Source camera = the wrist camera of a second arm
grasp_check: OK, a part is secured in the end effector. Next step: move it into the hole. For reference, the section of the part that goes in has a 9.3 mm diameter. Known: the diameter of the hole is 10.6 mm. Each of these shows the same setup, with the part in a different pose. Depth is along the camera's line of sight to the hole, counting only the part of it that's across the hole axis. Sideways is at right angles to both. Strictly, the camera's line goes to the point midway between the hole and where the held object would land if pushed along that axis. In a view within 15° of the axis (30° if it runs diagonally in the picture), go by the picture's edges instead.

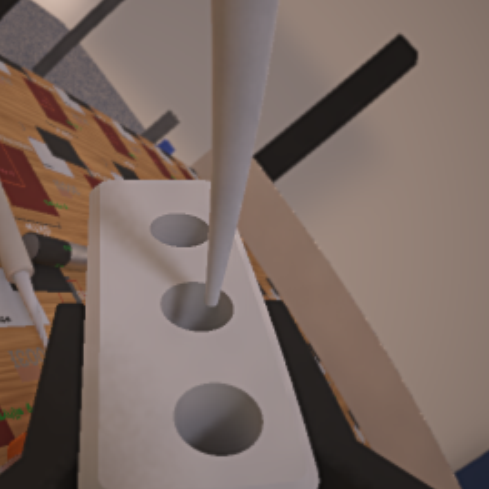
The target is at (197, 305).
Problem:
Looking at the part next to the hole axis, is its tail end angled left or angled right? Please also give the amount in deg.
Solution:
0°

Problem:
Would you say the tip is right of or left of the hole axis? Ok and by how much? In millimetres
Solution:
Right, 1.8 mm

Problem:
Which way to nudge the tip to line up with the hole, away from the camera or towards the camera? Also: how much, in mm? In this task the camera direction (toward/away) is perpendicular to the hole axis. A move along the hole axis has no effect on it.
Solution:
Away, 0.3 mm

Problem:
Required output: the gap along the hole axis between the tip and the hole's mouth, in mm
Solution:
1.2 mm

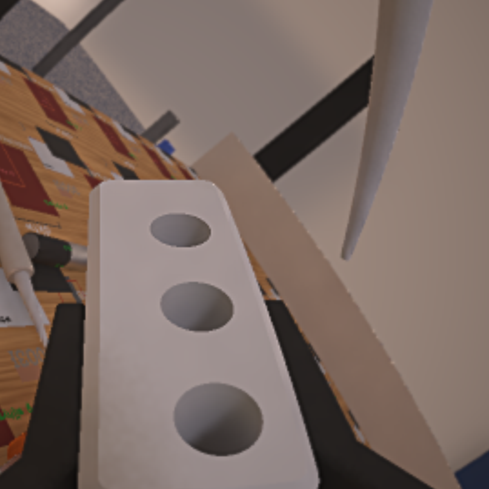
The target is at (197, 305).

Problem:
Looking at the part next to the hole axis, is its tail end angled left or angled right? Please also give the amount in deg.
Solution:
Right, 1°

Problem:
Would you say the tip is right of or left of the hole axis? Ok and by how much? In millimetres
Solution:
Right, 20.7 mm

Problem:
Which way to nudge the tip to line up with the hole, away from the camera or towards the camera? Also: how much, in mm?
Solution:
Towards, 21.2 mm

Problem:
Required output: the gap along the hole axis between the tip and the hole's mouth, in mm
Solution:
0.2 mm

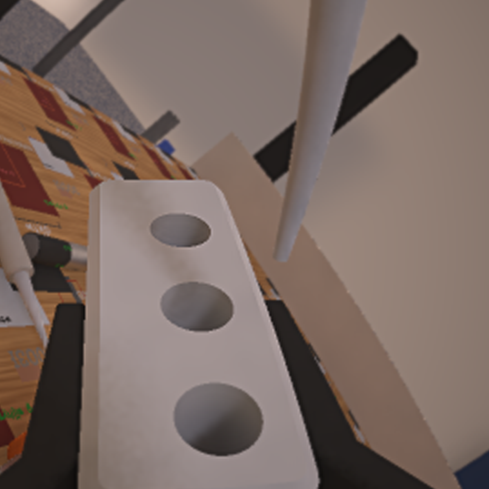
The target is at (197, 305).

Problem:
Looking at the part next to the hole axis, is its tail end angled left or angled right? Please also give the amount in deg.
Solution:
Right, 5°

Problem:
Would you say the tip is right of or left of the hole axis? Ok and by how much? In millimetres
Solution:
Right, 9.3 mm

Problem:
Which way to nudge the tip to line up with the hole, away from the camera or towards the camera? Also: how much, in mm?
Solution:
Away, 5.6 mm

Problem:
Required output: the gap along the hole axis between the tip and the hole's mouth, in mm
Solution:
14.4 mm

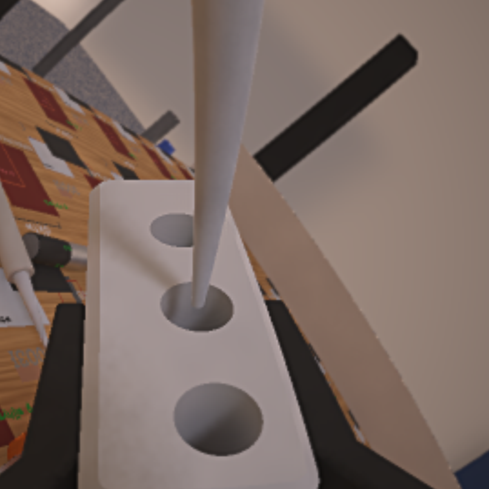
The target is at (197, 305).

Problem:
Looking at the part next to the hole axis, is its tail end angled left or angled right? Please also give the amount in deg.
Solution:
0°

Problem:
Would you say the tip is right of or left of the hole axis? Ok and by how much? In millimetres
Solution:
0.0 mm

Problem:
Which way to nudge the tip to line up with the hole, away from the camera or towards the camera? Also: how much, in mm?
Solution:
0.0 mm

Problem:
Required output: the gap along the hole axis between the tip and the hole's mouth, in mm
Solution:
0.3 mm

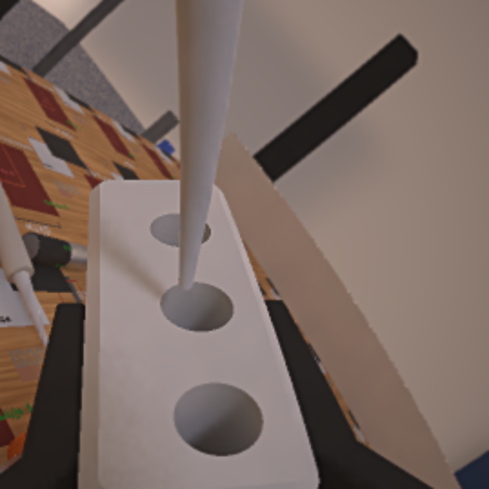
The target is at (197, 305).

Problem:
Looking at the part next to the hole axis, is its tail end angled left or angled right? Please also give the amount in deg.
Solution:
0°

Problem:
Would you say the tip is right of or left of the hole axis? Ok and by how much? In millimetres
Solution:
Left, 2.0 mm

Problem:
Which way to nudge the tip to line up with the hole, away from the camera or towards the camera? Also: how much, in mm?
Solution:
Away, 1.9 mm

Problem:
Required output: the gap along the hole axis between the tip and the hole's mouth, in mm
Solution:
4.9 mm

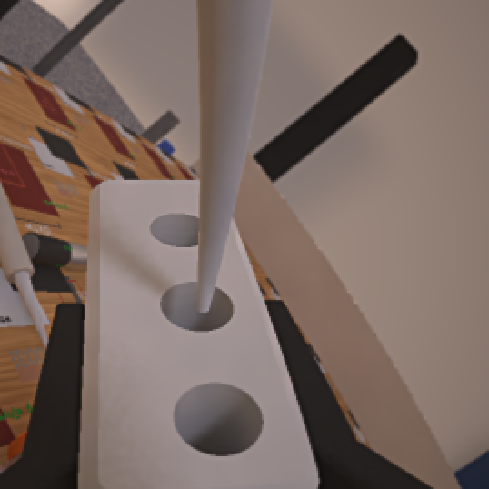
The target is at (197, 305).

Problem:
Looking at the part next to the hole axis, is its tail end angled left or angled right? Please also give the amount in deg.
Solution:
0°

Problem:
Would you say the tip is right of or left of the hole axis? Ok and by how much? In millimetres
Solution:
Right, 0.8 mm

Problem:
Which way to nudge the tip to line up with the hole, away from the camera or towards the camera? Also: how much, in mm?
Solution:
Away, 2.6 mm

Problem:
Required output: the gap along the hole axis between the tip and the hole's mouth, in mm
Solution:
2.0 mm

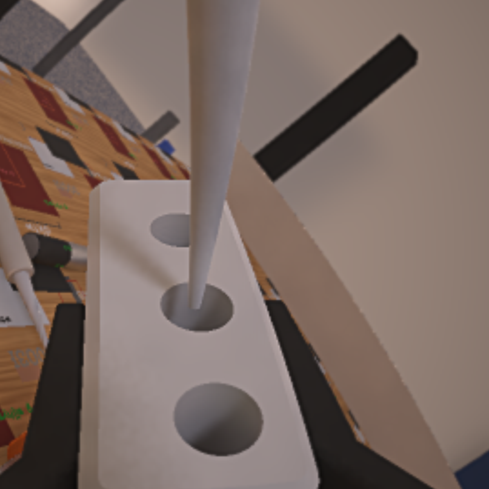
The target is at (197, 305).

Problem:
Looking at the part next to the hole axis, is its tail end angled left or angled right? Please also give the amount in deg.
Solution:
0°

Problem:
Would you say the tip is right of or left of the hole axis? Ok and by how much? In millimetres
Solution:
Left, 0.4 mm

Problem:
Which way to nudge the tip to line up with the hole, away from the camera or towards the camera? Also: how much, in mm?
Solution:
Away, 0.2 mm

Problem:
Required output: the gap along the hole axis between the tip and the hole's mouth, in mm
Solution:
0.2 mm

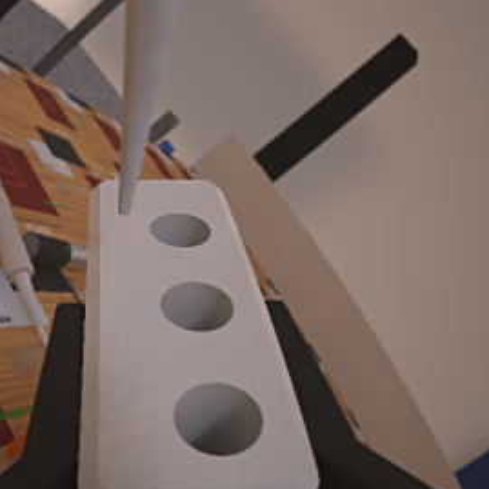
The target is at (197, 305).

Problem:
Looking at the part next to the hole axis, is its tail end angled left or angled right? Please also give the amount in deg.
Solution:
Right, 6°

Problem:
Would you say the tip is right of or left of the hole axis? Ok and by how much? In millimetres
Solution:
Left, 11.5 mm

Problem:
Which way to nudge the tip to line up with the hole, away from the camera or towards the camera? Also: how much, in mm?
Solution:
Towards, 8.4 mm

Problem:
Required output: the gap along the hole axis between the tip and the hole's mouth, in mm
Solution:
9.4 mm
